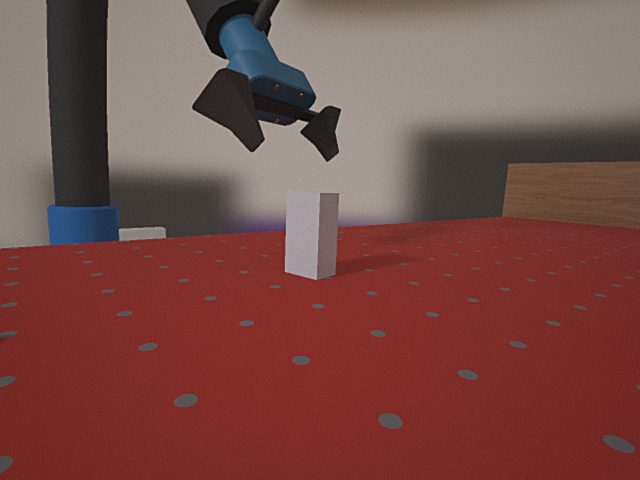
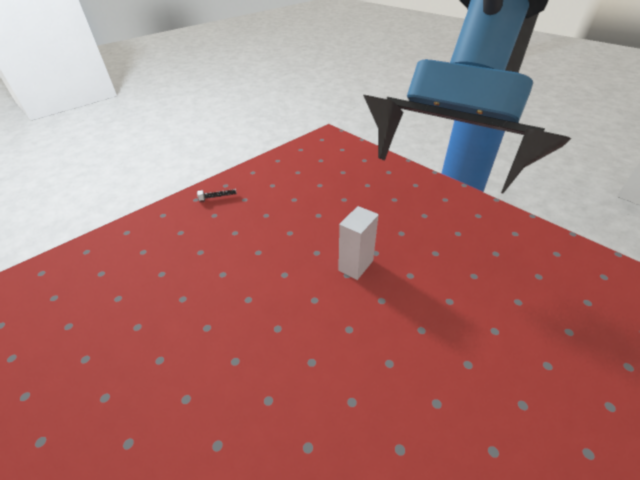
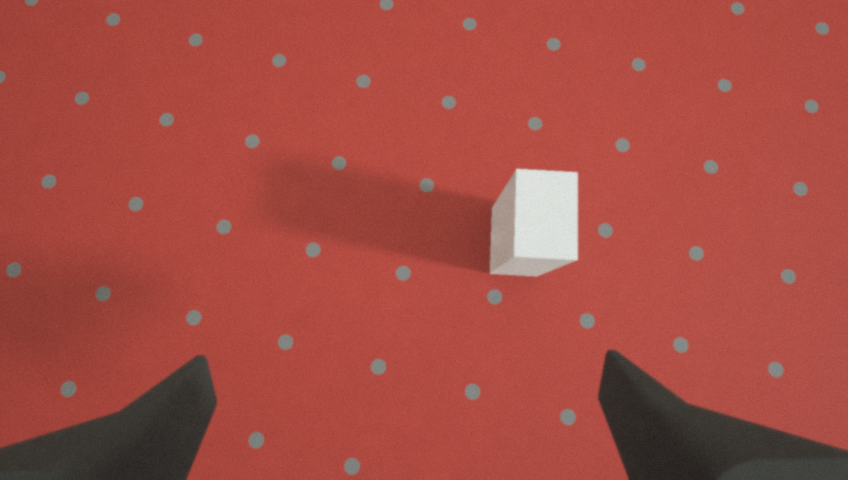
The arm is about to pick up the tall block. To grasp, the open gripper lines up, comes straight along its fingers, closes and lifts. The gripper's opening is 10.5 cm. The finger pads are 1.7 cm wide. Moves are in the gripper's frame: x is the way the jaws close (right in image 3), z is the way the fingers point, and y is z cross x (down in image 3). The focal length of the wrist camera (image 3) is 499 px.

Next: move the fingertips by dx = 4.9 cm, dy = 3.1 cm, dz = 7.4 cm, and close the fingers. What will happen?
The fingers miss it, and close on air.
